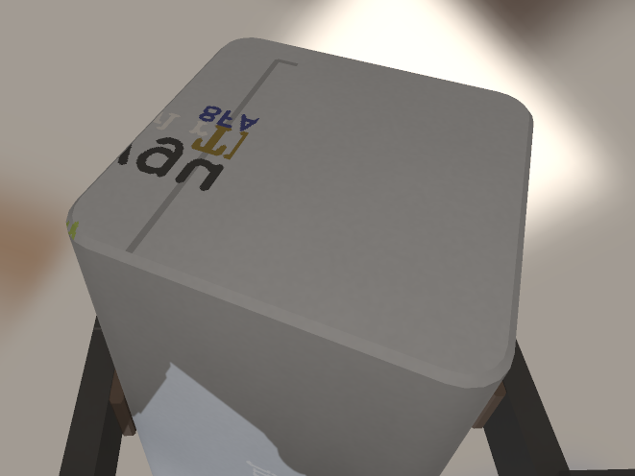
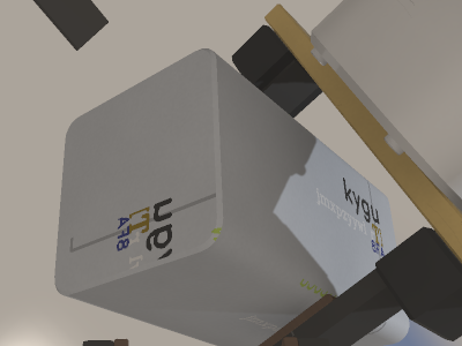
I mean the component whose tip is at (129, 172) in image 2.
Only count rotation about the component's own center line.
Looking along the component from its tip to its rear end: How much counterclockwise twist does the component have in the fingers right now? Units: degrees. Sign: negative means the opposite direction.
-24
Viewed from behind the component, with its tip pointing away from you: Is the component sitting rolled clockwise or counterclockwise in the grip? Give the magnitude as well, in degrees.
Counterclockwise, 24°
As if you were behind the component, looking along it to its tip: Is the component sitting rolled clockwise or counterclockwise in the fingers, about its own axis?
Counterclockwise
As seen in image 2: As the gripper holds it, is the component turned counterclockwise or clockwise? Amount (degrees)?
Clockwise, 24°
